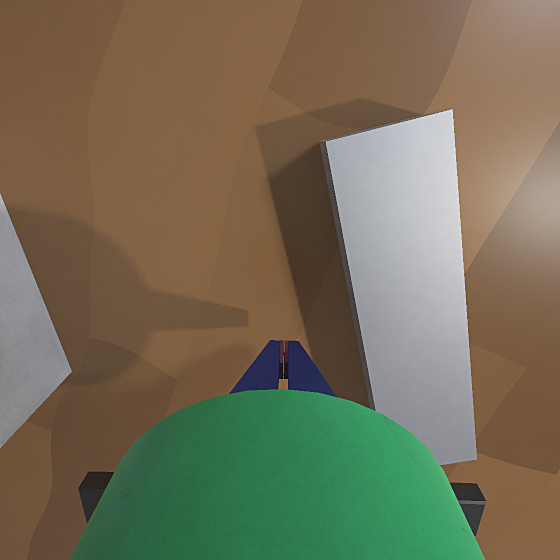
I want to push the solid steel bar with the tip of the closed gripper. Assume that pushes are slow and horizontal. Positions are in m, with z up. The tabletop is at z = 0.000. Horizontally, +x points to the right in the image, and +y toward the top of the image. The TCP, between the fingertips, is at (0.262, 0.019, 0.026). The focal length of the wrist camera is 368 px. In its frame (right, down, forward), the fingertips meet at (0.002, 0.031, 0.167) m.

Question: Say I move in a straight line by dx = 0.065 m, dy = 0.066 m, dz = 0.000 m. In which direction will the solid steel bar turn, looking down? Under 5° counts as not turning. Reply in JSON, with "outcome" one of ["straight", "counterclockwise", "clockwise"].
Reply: {"outcome": "clockwise"}
